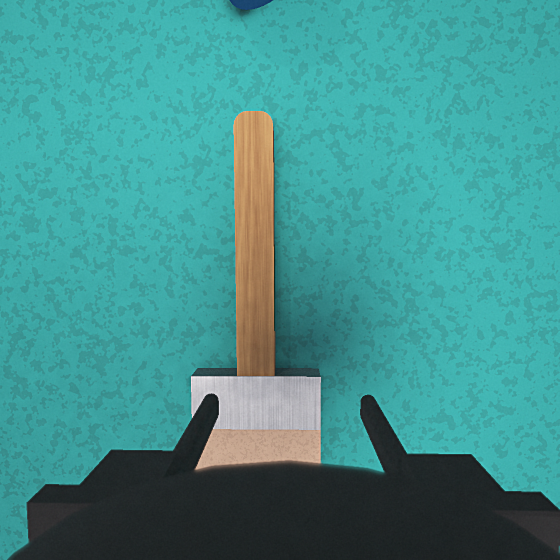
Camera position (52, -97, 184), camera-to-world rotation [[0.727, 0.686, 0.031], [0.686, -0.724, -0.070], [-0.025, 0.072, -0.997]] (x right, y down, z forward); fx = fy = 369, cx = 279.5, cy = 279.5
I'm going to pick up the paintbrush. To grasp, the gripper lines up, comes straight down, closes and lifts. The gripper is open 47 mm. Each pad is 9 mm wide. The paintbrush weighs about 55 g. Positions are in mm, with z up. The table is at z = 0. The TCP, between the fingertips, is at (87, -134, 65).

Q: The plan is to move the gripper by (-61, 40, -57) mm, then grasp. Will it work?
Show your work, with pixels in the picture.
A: Open fingertips: (204, 212) and (303, 212)
Their height above the table: 8 mm
Way in: clear.
The fingers overlap it by 4 mm from their tips.
Width at the pads: 17 mm
Once gripped, the pads press on it head-on.
Weight: about 55 g
Center of mass: (256, 372), 78 mm horizontally from the middle of where it's gripped
The pads can hold that.
Answer: Yes.

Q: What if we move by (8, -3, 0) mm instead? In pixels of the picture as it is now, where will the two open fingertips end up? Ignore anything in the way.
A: (229, 430) and (370, 431)

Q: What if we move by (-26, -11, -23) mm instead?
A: (161, 357) and (280, 358)
